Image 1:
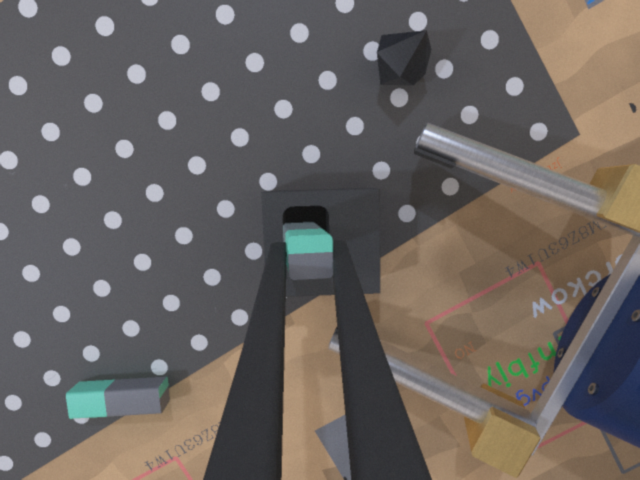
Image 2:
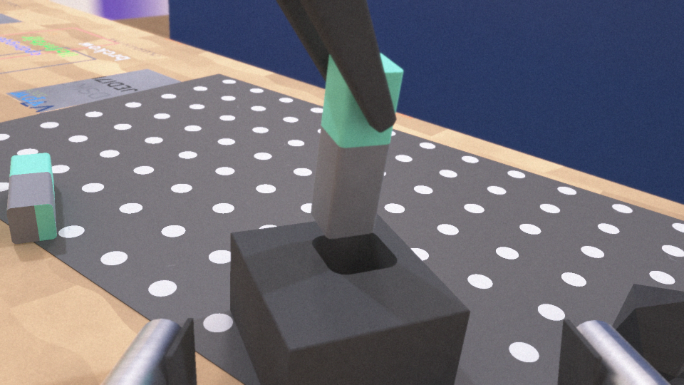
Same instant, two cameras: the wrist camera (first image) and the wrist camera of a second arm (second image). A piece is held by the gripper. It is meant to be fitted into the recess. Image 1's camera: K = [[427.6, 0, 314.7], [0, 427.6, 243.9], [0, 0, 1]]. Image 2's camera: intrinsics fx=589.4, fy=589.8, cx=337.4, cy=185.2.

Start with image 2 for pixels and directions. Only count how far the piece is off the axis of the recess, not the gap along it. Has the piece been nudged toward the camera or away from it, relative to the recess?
Away from it

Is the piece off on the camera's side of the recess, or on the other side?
the other side

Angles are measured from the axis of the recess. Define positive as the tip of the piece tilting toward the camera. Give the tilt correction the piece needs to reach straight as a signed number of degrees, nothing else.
4

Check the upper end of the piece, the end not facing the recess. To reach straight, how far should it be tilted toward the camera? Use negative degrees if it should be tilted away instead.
-4°

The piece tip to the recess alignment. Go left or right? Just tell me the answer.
Right

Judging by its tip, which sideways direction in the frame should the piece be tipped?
Right

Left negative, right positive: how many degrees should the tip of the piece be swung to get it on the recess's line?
3°
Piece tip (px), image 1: (300, 239)
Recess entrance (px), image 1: (306, 229)
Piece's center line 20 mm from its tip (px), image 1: (303, 245)
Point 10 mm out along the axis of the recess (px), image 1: (306, 231)
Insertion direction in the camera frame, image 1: [-0.02, -0.14, 0.99]
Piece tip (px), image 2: (341, 221)
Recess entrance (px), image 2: (354, 251)
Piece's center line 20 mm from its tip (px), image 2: (351, 159)
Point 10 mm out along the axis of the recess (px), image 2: (357, 220)
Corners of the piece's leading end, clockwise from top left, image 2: (309, 210), (354, 205), (375, 232), (327, 239)
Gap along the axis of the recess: 8.7 mm
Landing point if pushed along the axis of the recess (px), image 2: (339, 247)
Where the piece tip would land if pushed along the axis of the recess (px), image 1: (300, 237)

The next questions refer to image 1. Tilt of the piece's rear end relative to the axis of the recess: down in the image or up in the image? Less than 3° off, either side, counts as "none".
none

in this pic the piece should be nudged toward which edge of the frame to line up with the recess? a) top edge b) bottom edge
a

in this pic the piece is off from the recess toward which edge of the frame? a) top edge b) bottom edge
b
